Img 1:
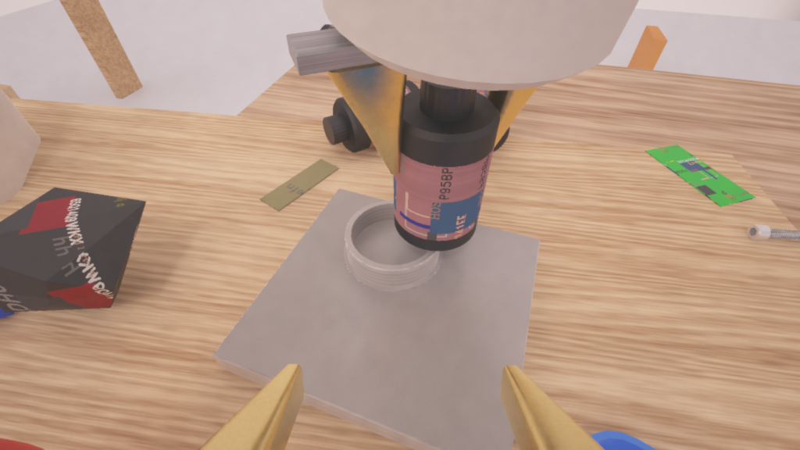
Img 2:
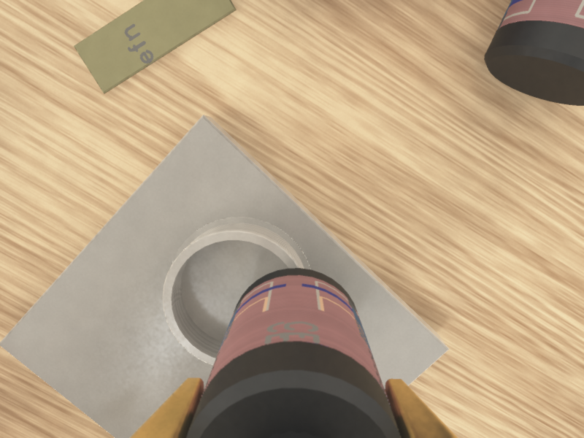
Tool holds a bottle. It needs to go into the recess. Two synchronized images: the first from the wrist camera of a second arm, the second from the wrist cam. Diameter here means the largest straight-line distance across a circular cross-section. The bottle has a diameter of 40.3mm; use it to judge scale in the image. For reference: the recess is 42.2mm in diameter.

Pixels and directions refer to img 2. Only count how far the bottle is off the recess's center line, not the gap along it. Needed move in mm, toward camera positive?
3 mm

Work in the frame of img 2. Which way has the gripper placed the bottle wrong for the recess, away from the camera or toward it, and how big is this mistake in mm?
Away from the camera, 3 mm.

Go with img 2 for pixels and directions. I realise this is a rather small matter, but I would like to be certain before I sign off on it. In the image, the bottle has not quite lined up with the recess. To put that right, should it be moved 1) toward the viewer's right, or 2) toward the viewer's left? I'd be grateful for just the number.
2

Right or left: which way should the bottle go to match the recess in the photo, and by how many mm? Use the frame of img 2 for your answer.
Left, 21 mm
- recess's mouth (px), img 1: (393, 231)
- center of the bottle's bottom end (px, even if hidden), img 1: (434, 222)
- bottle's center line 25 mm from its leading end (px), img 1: (438, 183)
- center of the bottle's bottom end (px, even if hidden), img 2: (295, 326)
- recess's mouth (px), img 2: (235, 302)
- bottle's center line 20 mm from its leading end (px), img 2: (295, 358)
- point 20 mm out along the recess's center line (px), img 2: (225, 329)
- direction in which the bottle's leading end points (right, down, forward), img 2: [0.02, -0.18, 0.98]
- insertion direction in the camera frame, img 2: [0.01, -0.18, 0.98]
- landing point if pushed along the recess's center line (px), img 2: (295, 320)
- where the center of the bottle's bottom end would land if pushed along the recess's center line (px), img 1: (434, 228)
